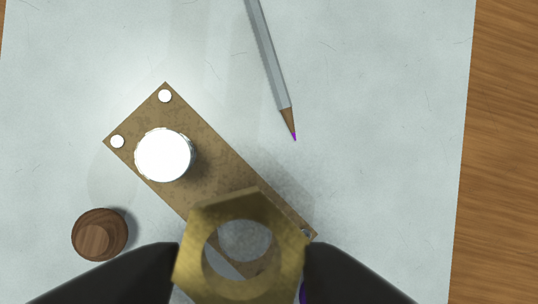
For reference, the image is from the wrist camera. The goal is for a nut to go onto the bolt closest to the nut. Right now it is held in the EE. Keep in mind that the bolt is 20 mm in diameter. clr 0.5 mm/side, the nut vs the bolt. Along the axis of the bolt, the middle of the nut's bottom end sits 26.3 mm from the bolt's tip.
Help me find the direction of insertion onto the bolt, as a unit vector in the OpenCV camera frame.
[-0.15, 0.00, 0.99]
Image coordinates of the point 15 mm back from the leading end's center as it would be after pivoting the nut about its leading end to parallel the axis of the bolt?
(244, 258)
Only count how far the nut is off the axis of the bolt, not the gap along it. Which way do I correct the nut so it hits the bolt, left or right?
right
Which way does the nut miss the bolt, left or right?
left
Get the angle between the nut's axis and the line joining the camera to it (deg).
12 deg
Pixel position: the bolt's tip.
(245, 236)
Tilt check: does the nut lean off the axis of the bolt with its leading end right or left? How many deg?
Right, 3 deg
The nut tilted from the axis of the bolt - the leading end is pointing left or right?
Right
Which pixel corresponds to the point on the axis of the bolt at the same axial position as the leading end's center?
(253, 253)
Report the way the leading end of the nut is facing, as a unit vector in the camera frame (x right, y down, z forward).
[-0.09, 0.00, 1.00]
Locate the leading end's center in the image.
(240, 245)
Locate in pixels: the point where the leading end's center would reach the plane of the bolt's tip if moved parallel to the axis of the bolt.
(234, 229)
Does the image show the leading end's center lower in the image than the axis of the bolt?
No
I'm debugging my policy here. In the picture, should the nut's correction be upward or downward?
Downward
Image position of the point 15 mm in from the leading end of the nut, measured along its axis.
(241, 257)
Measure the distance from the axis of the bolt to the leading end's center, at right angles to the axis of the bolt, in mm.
4.9 mm
